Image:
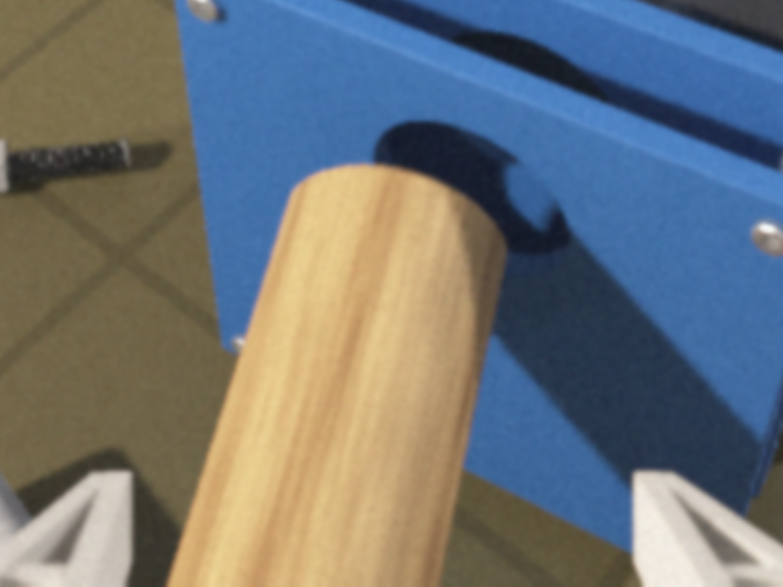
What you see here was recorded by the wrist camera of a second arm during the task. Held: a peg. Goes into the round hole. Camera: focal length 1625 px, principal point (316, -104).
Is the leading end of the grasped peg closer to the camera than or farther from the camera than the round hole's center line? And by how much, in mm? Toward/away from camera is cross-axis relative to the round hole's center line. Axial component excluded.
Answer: 2 mm closer
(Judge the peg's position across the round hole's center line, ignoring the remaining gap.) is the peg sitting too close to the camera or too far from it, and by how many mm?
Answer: too close to the camera, 2 mm
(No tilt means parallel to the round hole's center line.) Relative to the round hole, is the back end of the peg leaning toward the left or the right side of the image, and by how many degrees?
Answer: Toward the right side, 15.5 degrees
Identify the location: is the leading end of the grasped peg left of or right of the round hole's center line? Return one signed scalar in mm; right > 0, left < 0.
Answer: -6
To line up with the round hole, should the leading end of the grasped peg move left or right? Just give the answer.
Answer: right
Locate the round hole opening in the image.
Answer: (468, 200)
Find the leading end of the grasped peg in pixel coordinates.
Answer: (398, 224)
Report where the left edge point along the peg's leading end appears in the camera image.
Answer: (304, 189)
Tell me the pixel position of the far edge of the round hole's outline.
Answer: (437, 247)
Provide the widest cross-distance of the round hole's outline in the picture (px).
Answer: 220
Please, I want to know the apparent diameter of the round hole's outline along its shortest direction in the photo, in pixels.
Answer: 119
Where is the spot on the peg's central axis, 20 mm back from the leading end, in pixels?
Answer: (360, 371)
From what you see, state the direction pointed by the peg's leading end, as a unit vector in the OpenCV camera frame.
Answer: [0.25, -0.71, 0.65]
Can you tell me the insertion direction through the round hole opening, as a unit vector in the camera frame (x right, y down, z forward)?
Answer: [0.50, -0.60, 0.62]
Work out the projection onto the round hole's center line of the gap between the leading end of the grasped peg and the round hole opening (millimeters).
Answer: 10
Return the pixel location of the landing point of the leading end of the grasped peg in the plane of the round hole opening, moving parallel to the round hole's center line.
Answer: (434, 168)
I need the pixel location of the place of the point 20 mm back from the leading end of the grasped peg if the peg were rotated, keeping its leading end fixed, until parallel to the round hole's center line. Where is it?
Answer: (317, 350)
